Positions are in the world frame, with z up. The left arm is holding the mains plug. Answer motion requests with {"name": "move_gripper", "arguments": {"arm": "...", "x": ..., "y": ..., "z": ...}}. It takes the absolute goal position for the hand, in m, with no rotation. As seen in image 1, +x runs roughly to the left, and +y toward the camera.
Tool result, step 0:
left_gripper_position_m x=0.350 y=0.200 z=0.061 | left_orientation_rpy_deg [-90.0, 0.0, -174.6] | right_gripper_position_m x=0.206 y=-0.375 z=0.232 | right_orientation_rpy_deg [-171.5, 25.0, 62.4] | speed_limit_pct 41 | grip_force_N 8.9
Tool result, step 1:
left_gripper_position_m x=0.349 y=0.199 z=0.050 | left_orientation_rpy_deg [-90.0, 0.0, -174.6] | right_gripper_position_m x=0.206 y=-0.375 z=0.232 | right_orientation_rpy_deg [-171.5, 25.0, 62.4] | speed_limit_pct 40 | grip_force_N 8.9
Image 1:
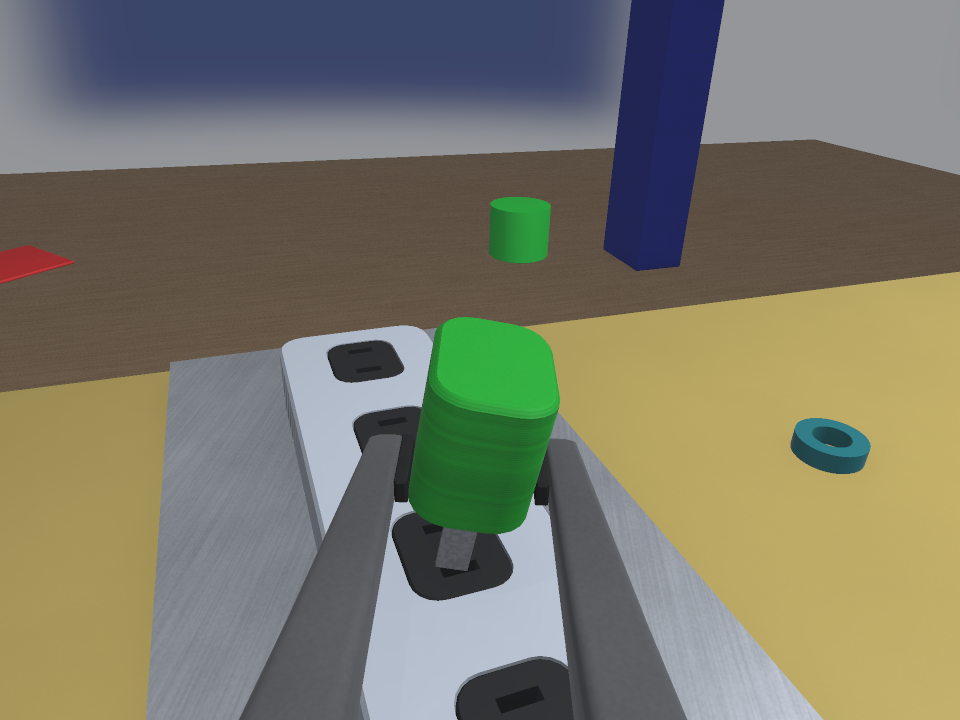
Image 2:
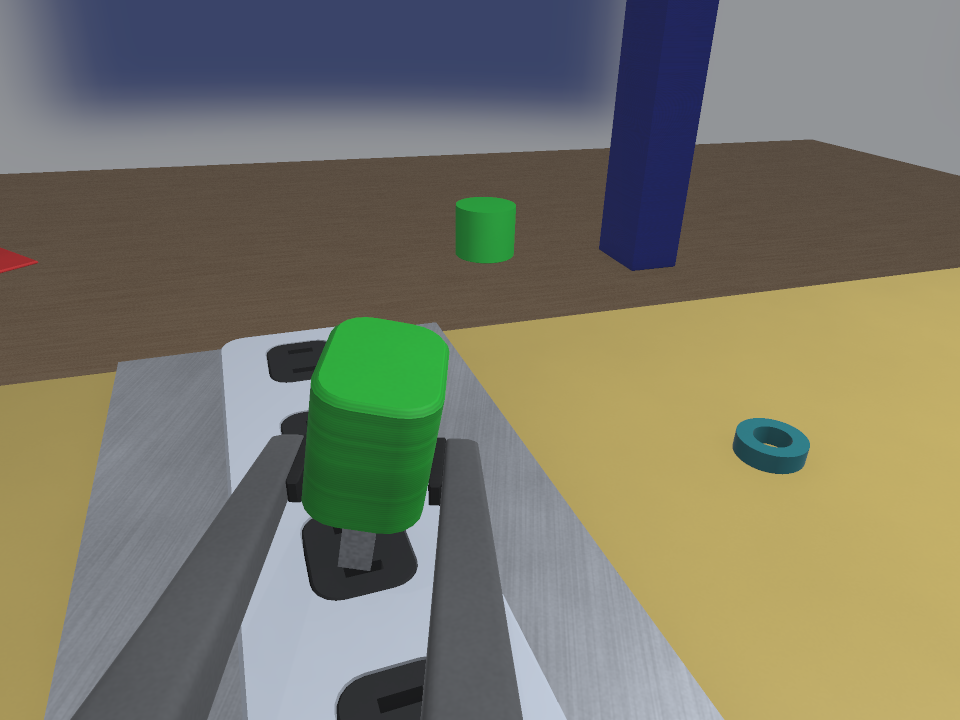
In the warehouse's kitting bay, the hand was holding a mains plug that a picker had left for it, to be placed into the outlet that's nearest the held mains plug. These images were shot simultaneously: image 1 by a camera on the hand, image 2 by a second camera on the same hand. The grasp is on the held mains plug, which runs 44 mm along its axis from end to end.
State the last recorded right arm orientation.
[-171.5, 25.0, 62.4]
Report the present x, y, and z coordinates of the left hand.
x=0.349 y=0.199 z=0.050
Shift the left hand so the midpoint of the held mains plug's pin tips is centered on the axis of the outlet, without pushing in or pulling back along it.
{"name": "move_gripper", "arguments": {"arm": "left", "x": 0.349, "y": 0.199, "z": 0.050}}
